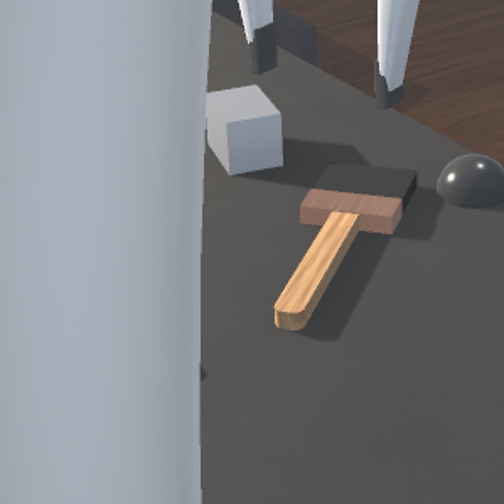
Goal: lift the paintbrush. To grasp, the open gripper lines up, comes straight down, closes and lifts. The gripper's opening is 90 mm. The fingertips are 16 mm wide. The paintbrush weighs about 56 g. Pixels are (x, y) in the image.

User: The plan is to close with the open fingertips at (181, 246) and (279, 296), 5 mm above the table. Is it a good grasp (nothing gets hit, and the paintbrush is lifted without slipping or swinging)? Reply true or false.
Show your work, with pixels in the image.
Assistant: Way in: a finger hits the paintbrush at (280, 296).
Answer: false
